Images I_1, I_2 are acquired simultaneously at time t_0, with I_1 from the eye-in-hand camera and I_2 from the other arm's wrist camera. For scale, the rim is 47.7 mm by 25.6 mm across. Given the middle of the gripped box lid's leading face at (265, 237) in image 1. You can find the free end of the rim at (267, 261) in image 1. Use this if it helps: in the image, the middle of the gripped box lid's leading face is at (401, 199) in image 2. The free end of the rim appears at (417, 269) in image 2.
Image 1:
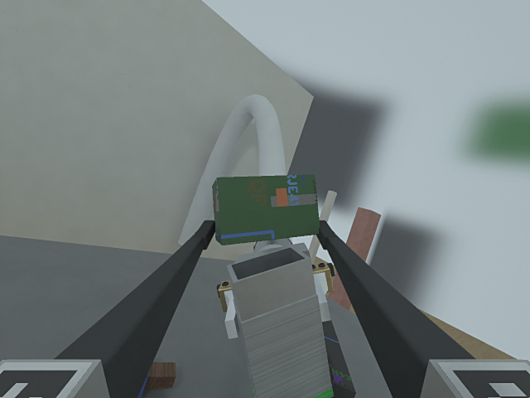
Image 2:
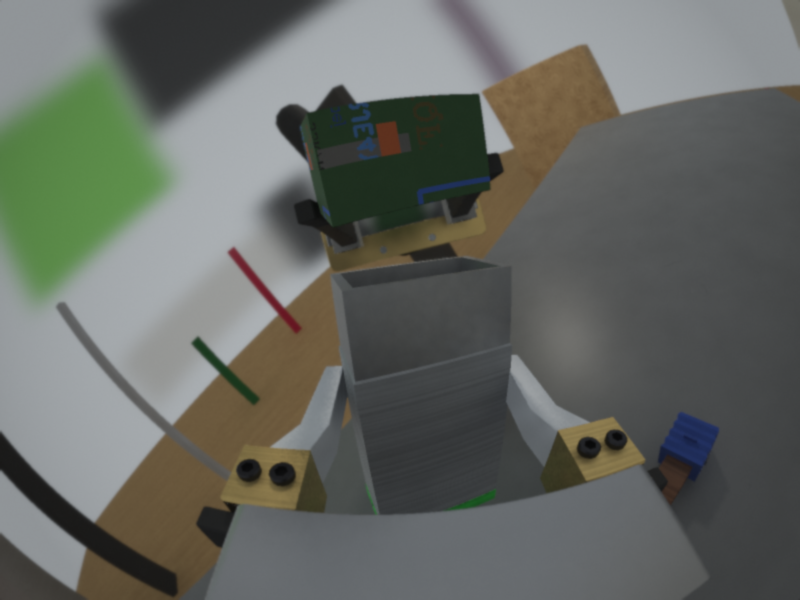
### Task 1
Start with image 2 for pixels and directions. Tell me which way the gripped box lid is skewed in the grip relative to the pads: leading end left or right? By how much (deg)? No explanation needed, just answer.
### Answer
5° left
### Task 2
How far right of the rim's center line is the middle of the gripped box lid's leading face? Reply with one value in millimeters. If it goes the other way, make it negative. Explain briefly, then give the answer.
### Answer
Leading end at (401, 199), rim at (417, 269)
Gap along the axis ≈ 20.9 mm
Pushed straight on, it lands at (406, 262)
Its miss has a component of 10.9 px left
Scale that way ≈ 3.21 px/mm
Offset = 10.9 / 3.21 = 3.4 mm
So: -3.4
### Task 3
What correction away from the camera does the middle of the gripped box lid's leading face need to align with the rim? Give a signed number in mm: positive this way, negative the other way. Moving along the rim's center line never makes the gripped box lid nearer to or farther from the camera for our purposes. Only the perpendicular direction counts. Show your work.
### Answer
Image 2: leading end at (401, 199), rim at (417, 269)
Image 1: leading end at (265, 237), rim at (267, 261)
Let g be the gap along the axis, d the offset away from image 2's camera, and s the offset to the right in image 2
s ≈ -3.4 mm
In image 2 it looks 23.2 mm out along the axis: 0.98 g + 0.18 d = 23.2
In image 1 it looks 12.7 mm out along the axis: 0.91 g - 0.41 d + 0.05 s = 12.7
Solving: g = 20.9 mm, d = 15.0 mm
So: -15.0
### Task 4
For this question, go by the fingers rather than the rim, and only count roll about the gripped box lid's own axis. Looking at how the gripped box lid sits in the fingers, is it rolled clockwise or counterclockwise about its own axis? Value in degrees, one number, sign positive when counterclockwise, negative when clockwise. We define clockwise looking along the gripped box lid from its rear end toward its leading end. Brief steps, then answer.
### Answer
Across its leading end, its midline runs from (325, 219) to (466, 186)
Square in the fingers, that would run from (325, 214) to (475, 188)
So it's rolled about 17° counterclockwise
So: 17
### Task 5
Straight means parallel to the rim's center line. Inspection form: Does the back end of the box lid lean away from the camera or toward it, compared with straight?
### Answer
The back end leans 13° toward the camera.
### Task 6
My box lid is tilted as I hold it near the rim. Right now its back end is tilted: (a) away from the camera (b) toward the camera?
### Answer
b
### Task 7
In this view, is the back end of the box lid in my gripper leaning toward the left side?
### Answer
Yes
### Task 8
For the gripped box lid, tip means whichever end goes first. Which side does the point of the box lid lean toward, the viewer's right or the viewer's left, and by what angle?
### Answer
The viewer's right, 5°
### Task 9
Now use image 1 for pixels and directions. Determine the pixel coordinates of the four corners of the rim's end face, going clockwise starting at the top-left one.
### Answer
(226, 265), (293, 245), (310, 258), (233, 282)
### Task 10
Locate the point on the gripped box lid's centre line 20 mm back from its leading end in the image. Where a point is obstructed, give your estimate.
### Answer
(262, 200)
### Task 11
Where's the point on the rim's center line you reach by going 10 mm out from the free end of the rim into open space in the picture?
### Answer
(264, 246)
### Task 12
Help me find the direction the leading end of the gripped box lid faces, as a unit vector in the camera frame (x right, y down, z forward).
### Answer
[0.08, 0.99, -0.06]
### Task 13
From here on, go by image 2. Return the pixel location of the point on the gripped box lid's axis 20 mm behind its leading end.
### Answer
(390, 140)
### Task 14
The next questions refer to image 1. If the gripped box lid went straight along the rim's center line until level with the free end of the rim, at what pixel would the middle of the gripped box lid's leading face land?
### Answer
(272, 272)
